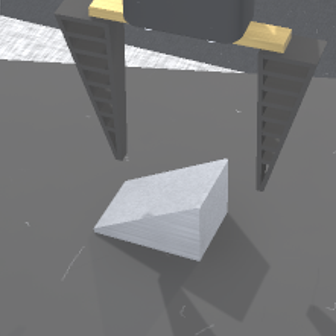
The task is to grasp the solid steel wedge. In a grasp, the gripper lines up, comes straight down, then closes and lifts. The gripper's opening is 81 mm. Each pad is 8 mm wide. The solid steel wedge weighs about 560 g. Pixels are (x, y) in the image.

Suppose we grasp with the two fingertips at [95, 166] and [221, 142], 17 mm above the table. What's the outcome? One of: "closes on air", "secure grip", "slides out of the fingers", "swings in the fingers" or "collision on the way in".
closes on air
